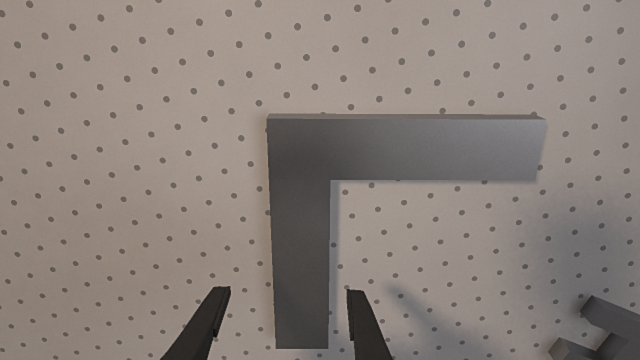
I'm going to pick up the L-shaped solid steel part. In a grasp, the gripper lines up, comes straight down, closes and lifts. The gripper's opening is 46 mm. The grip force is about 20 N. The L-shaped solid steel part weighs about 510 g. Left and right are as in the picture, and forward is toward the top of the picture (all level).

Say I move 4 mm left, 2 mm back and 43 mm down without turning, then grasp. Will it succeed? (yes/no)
yes

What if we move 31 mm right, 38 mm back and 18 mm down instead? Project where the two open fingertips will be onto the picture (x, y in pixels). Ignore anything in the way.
(311, 335) and (409, 338)

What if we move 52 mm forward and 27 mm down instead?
(234, 146) and (345, 149)

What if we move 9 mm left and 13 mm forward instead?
(206, 261) and (324, 264)
